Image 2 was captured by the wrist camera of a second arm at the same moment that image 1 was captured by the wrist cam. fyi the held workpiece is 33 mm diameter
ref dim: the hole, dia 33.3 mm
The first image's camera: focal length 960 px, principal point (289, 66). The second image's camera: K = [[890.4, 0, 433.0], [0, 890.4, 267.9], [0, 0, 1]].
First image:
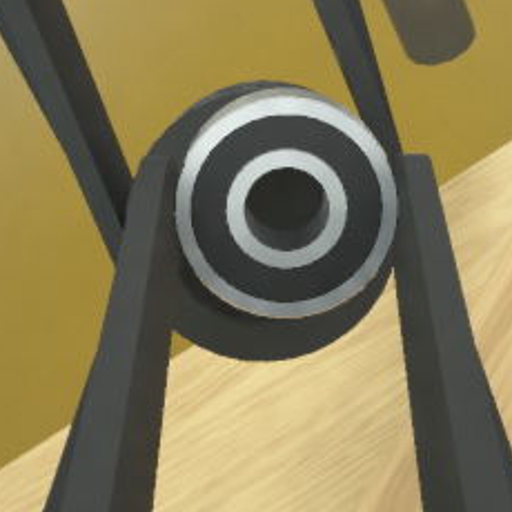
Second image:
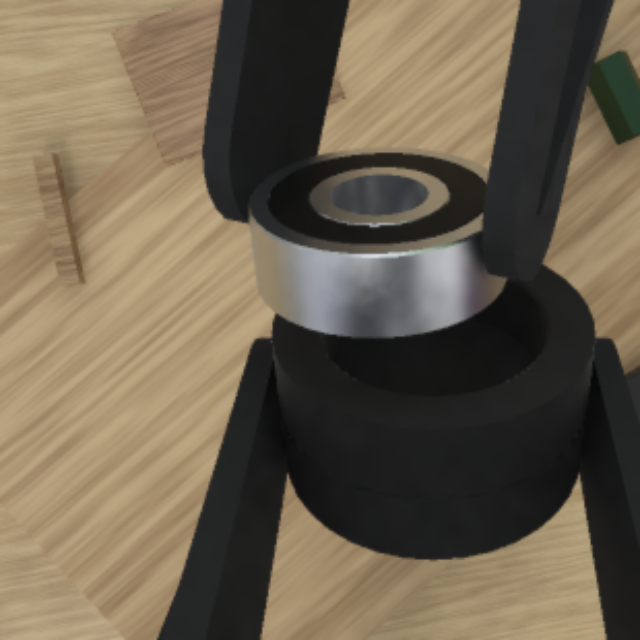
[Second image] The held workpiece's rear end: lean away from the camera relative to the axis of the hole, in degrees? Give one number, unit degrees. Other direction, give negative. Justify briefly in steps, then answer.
If it were straight, the held workpiece would be seen about 58° from end-on
It's seen about 61° from end-on
Its rear end leans 61 - 58 = 3° away from the camera, so its leading end points toward the camera
Final answer: 3
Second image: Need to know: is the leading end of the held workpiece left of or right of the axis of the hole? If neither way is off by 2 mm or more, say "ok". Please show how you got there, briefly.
Leading end at (382, 269), hole at (433, 319)
Gap along the axis ≈ 12.8 mm
Pushed straight in, it lands at (385, 346)
Its miss has a component of 48.6 px left
Scale that way ≈ 6.98 px/mm
Offset = 48.6 / 6.98 = 7.0 mm
Final answer: left
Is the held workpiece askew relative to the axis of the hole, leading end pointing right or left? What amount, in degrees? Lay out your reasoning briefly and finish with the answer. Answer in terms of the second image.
Leading end at (382, 269)
10 mm back along its center line: (379, 200)
If it were straight, that would be at (380, 202)
The difference has a component of 0.6 px left
At about 7.89 px/mm, that's 0.6 / 7.89 = 0.1 mm
Its rear end leans asin(0.1 / 10) = 1° that way, so its leading end points right
Final answer: right, 1°
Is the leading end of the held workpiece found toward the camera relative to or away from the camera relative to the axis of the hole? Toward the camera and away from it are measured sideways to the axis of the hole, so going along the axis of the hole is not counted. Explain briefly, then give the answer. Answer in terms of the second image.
The second image: leading end at (382, 269), hole at (433, 319)
The first image: leading end at (284, 192), hole at (262, 227)
Let g be the gap along the axis, d the offset away from the second image's camera, and s the offset to the right in the second image
s ≈ -7.0 mm
In the second image it looks 6.7 mm out along the axis: 0.82 g + 0.58 d + 0.02 s = 6.7
In the first image it looks -5.8 mm out along the axis: 0.22 g + 0.84 d + 0.49 s = -5.8
Solving: g = 12.7 mm, d = -6.1 mm
Final answer: toward
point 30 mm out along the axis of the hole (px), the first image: (257, 276)
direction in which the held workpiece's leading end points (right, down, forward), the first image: [-0.03, -0.10, 0.99]
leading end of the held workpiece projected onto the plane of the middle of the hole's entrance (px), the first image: (284, 177)
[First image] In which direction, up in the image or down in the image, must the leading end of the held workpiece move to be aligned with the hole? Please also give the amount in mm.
down, 8.6 mm
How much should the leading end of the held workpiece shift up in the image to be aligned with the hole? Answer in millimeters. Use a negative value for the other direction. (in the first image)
-8.6
